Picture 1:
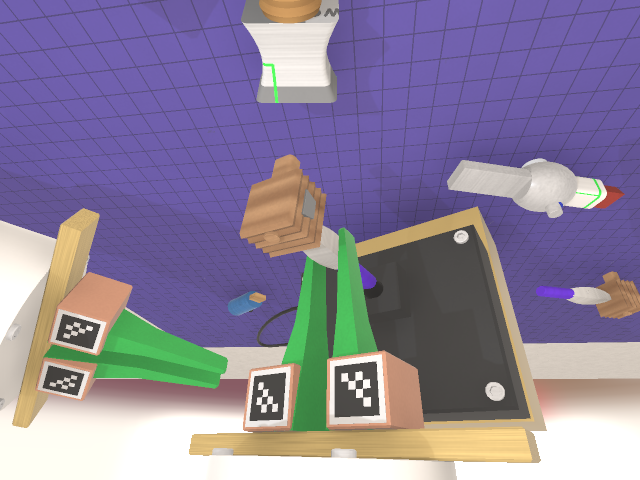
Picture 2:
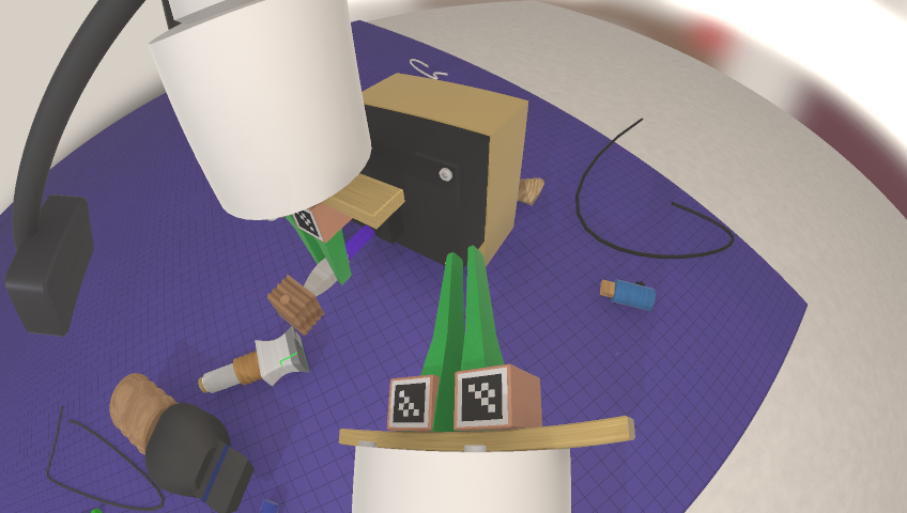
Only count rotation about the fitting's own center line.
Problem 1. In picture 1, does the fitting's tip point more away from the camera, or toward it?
away
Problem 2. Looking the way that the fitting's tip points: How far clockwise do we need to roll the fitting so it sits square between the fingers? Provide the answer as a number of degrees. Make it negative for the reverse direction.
-5.9
